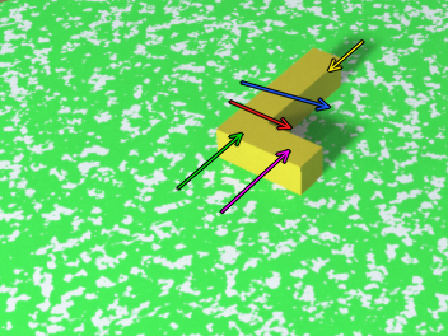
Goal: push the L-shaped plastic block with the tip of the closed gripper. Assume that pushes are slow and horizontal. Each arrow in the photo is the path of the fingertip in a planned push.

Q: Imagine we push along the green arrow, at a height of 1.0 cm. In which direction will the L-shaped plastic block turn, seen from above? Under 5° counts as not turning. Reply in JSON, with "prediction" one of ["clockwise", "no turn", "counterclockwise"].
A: {"prediction": "clockwise"}
